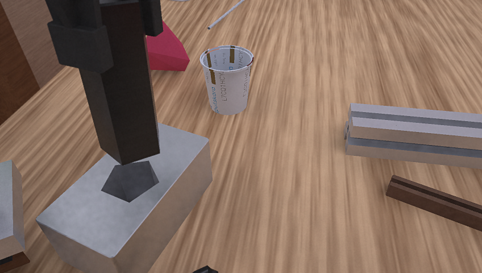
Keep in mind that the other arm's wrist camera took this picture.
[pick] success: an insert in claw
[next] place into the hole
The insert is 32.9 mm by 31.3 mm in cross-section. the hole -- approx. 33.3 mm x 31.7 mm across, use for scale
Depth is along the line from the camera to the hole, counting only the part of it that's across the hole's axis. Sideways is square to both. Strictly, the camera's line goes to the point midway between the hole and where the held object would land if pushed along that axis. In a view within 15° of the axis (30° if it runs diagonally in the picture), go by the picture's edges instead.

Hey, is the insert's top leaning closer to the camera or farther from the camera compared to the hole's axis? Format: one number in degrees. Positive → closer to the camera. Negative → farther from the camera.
-1
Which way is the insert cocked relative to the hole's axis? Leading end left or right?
Left
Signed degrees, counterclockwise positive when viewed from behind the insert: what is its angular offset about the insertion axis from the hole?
-16
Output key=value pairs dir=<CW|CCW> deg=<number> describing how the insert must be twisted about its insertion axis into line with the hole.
dir=CCW deg=16
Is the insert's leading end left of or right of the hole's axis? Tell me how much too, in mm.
Right, 6.9 mm
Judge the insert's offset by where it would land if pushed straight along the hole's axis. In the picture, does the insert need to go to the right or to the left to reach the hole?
It needs to go to the left.
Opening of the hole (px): [130, 179]
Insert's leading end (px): [133, 145]
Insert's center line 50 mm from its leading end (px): [117, 62]
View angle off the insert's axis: 52 degrees
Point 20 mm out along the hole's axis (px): [123, 155]
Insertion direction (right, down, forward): [0.01, 0.76, 0.65]
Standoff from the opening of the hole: 24.8 mm
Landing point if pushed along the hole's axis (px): [142, 176]
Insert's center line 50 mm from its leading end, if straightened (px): [110, 65]
